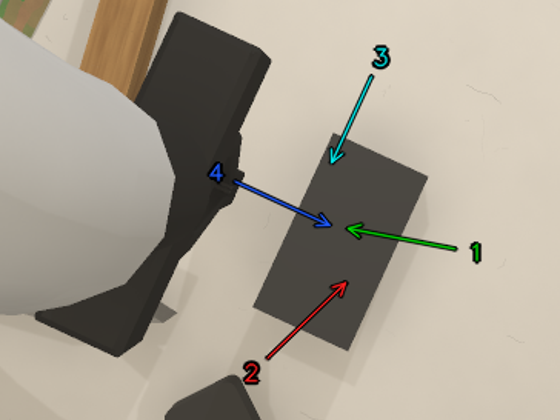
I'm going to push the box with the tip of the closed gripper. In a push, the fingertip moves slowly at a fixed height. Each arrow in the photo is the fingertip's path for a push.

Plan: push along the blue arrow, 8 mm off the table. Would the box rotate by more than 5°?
No.

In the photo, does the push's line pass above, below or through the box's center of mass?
Through it

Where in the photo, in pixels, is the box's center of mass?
(343, 237)
